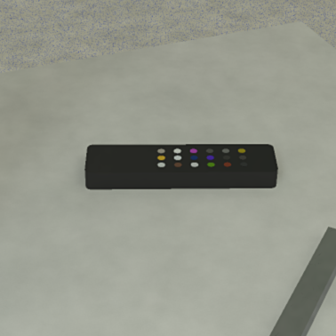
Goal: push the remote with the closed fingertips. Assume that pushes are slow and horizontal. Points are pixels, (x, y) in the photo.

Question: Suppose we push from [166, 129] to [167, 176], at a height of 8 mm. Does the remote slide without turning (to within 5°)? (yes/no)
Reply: no

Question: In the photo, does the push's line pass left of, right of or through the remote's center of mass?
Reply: Left of it

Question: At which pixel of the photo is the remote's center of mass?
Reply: [181, 166]
